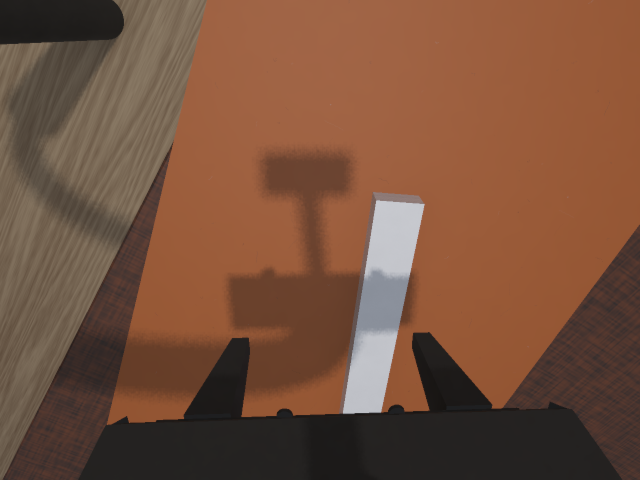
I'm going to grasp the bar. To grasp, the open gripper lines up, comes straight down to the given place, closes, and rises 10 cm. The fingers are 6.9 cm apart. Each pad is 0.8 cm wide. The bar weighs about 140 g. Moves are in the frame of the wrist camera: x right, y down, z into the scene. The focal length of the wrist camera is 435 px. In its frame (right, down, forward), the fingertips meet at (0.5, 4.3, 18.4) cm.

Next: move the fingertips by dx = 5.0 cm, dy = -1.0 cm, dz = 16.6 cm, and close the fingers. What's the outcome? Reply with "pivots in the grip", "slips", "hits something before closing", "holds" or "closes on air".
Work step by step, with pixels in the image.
Open fingertips: (345, 282) and (430, 279)
Their height above the table: 1.1 cm
Way in: clear.
The fingers overlap it by 0.7 cm from their tips.
Width at the pads: 3.6 cm
Once gripped, the pads press on it about 5° from head-on.
Weight: about 140 g
Center of mass: (373, 332), 5.2 cm horizontally from the middle of where it's gripped
The pads can hold that.
Answer: holds

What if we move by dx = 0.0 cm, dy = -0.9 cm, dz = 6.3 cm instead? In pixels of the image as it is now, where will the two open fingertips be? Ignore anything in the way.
(267, 300) and (388, 297)

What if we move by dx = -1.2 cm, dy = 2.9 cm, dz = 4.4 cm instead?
(239, 379) and (371, 375)

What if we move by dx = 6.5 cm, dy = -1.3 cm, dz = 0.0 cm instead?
(402, 313) and (564, 308)

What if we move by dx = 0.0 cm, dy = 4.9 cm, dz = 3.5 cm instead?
(260, 426) and (397, 421)

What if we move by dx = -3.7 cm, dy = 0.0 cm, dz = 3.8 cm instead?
(188, 326) and (324, 322)

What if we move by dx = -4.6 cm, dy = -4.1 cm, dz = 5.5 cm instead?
(182, 245) and (308, 242)

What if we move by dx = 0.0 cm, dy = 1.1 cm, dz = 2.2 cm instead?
(256, 356) and (402, 351)

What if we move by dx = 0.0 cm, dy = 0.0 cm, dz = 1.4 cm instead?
(254, 336) and (405, 332)
